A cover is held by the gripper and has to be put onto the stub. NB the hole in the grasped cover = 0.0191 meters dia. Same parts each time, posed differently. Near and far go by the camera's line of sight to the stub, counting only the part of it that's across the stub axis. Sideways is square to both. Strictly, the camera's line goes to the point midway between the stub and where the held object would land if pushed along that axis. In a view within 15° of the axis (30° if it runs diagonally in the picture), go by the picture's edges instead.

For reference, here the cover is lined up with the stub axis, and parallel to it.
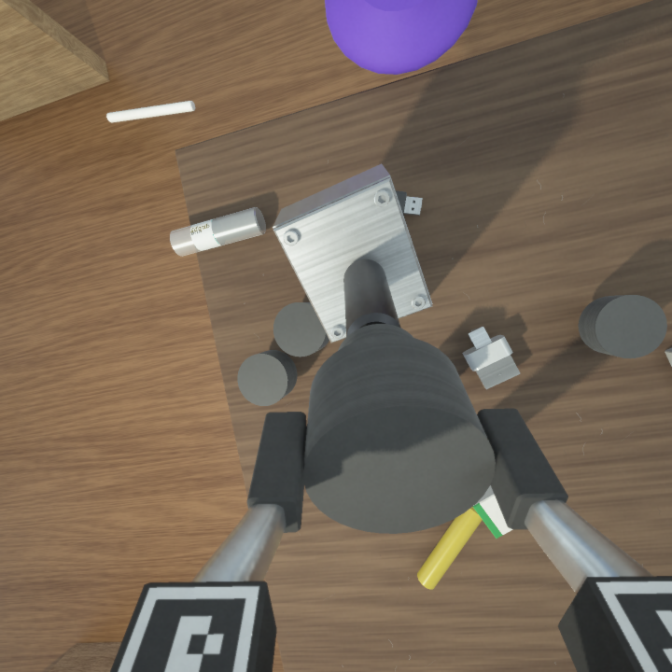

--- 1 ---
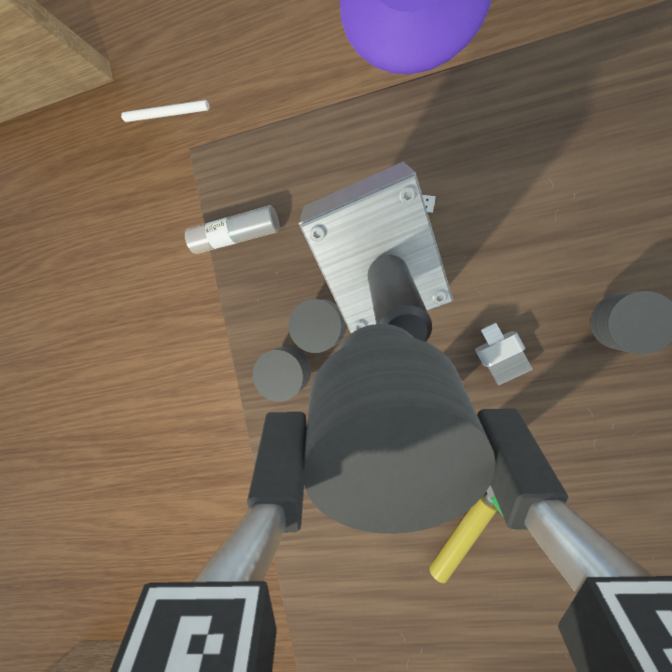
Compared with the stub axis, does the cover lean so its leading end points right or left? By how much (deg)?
0°
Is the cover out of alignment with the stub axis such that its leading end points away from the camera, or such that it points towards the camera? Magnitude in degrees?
0°

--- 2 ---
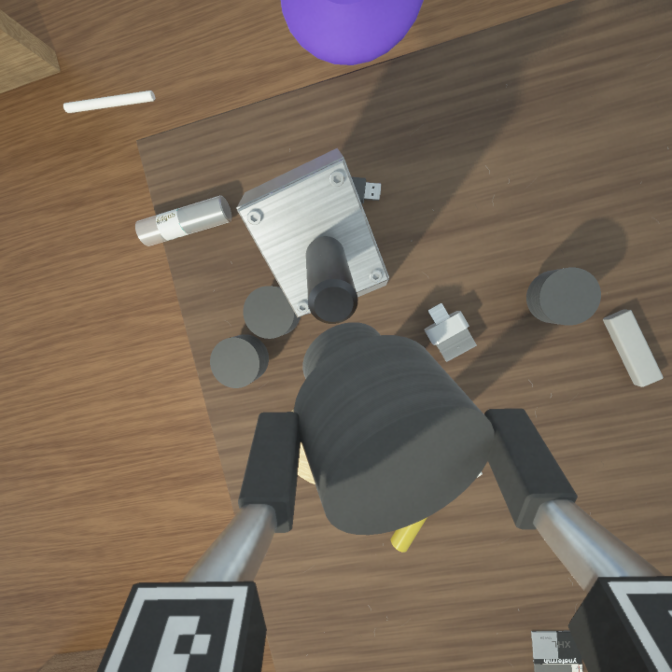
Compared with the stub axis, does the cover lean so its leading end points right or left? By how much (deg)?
14° left
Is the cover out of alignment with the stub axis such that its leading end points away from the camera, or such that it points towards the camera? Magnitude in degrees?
5° towards

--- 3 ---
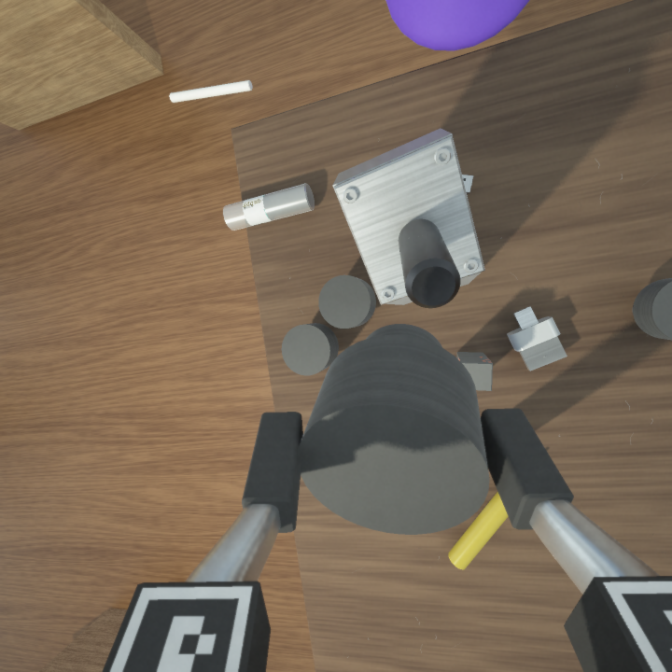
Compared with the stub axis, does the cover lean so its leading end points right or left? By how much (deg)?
7° right

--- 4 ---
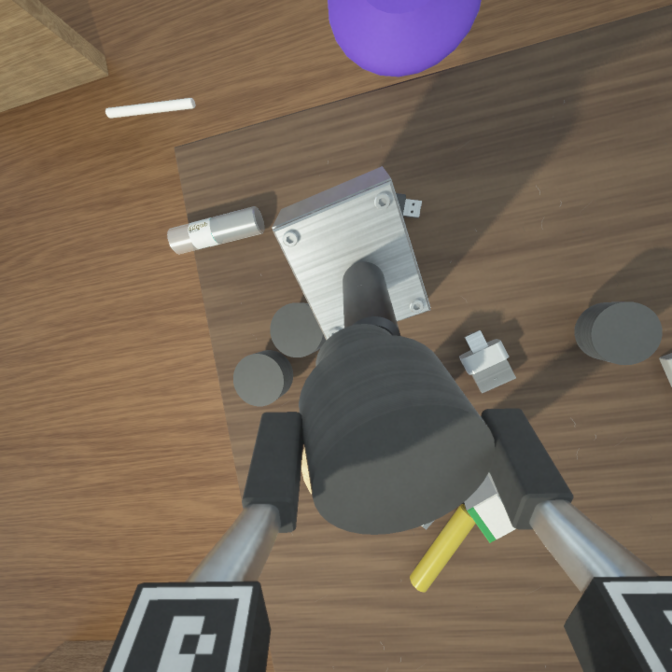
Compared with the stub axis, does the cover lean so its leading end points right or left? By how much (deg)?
10° left
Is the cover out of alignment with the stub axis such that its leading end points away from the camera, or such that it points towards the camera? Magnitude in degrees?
2° towards

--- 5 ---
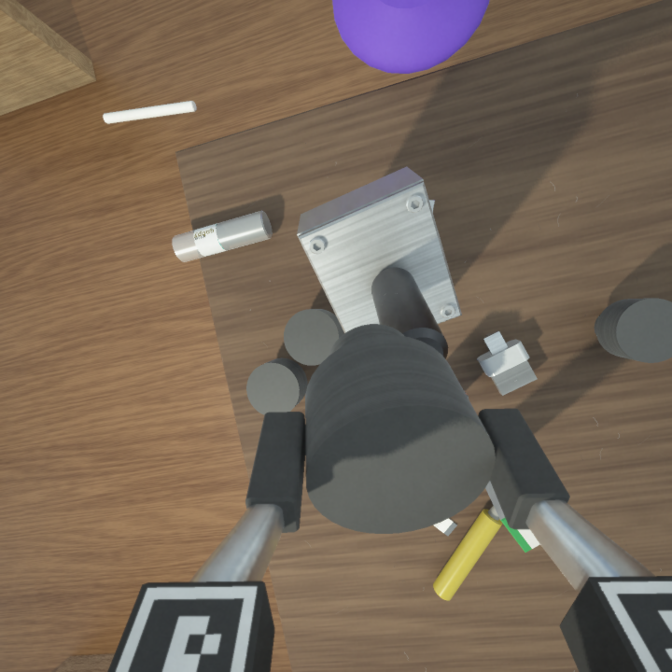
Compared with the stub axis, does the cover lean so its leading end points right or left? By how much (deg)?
2° left

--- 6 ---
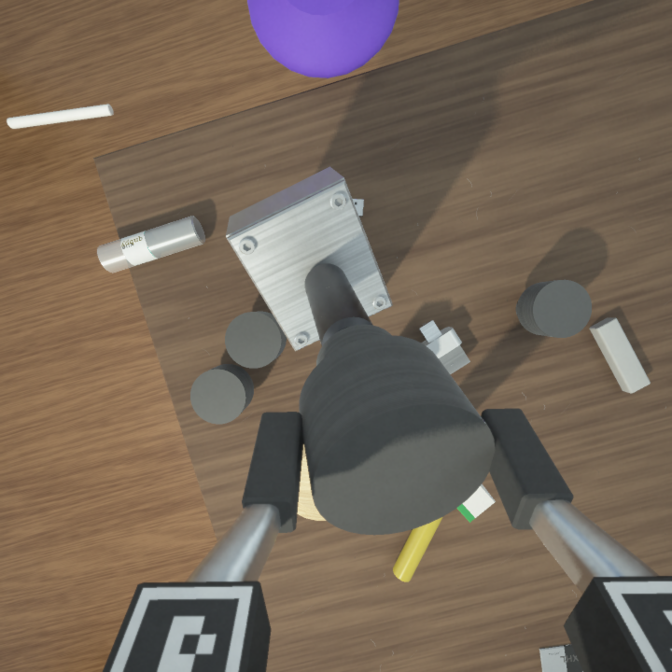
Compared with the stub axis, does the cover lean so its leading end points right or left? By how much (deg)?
0°
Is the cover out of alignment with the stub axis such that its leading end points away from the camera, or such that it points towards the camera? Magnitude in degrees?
0°

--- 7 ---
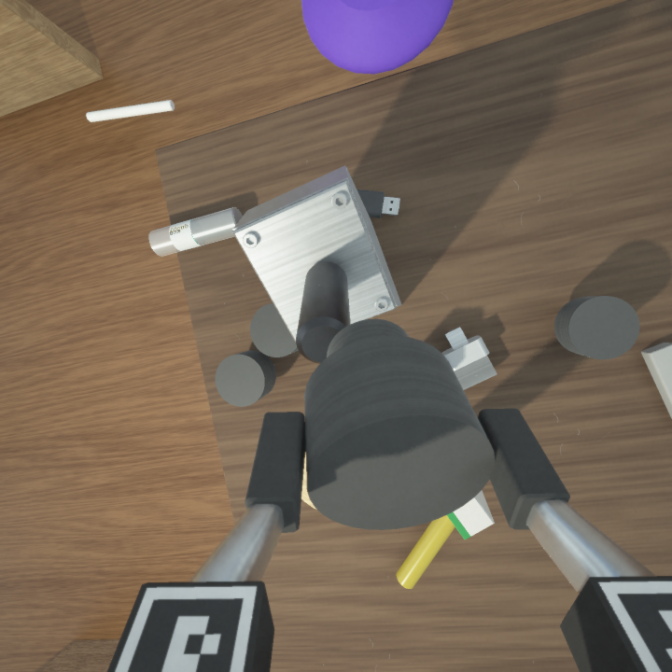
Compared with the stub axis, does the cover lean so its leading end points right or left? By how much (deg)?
4° left
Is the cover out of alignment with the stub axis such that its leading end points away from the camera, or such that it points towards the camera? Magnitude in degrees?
4° towards
